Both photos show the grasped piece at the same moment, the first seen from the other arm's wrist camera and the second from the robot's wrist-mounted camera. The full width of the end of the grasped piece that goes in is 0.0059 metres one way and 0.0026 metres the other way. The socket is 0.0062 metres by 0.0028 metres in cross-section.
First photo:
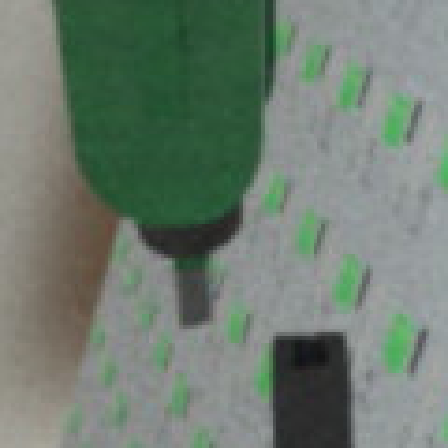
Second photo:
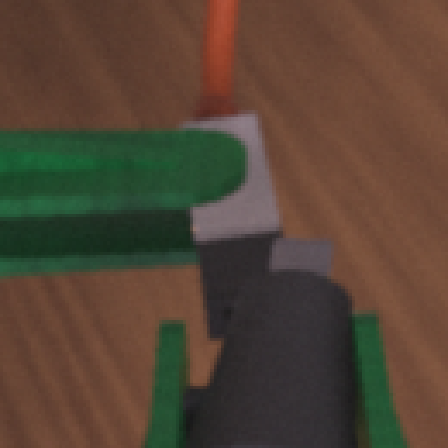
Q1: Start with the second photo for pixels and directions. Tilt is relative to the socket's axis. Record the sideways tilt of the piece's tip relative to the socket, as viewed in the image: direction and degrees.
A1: Right, 14°
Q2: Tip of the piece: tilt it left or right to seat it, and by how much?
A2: Left by 14°
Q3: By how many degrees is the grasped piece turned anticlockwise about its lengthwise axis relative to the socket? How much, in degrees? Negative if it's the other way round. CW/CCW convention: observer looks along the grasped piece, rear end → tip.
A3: -2
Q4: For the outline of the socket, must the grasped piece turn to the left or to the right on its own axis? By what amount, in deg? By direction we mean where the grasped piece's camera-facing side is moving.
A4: 2° left
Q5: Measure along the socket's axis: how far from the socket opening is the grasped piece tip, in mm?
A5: 2.0 mm
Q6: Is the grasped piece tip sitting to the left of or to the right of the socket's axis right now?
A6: right
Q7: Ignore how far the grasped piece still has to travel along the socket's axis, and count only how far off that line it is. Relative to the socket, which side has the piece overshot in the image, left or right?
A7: Right
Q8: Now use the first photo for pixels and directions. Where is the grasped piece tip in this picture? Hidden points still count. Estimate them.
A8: [198, 308]
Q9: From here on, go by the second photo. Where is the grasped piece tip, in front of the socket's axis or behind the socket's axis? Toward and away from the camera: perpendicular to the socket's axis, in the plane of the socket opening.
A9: in front
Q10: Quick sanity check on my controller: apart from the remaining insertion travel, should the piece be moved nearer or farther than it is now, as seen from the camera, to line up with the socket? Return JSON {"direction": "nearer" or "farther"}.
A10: {"direction": "farther"}
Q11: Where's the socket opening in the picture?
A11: [251, 314]
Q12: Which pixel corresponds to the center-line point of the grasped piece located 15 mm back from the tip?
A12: [287, 352]
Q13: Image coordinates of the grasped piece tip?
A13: [304, 248]
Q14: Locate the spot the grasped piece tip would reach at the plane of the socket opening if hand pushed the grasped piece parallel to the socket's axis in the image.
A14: [301, 236]
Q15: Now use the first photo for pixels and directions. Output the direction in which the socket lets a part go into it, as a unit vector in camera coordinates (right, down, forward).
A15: [0.03, 0.97, 0.25]
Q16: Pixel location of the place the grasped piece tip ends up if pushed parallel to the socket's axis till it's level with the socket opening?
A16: [200, 330]
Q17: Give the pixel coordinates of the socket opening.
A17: [309, 354]
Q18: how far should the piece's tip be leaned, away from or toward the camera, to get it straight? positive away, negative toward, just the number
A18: -14°
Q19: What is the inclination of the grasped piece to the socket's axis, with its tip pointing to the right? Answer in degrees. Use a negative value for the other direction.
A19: 1
